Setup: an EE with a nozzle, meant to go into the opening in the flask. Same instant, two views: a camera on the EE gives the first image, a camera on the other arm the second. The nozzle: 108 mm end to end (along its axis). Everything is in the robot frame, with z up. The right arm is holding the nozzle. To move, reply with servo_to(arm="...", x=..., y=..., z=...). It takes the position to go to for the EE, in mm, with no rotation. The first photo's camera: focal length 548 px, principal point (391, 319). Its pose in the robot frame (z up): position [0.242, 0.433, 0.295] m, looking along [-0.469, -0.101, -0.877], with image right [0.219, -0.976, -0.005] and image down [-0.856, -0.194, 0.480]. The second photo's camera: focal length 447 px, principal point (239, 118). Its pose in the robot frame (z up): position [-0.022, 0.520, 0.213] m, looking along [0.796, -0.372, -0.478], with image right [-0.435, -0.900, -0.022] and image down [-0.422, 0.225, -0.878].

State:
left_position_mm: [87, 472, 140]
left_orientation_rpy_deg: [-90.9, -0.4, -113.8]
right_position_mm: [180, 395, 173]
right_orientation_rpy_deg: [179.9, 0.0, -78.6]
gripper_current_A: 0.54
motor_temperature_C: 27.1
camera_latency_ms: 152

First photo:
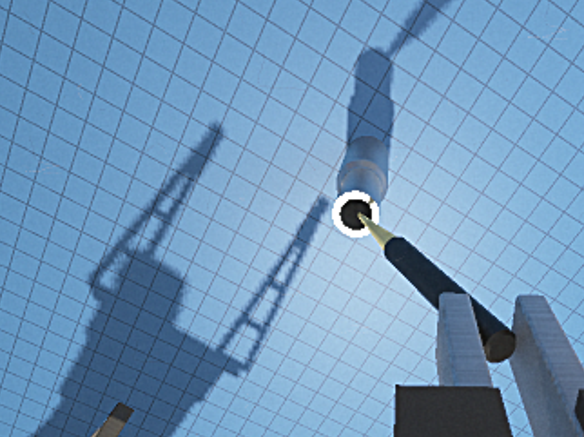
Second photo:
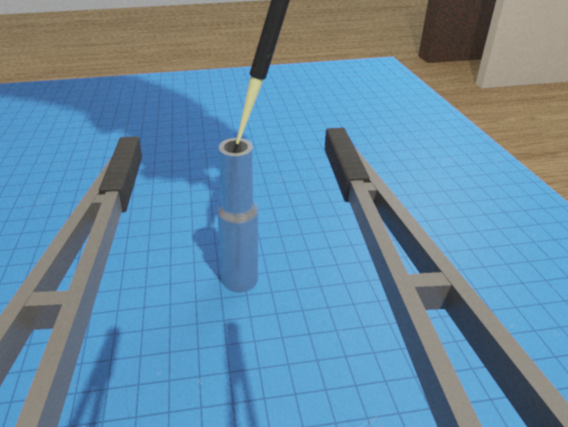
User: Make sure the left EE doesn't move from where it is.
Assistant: servo_to(arm="left", x=87, y=472, z=140)

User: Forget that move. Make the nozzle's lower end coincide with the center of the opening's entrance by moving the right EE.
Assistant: servo_to(arm="right", x=179, y=396, z=172)

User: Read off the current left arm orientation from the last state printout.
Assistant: [-90.9, -0.4, -113.8]
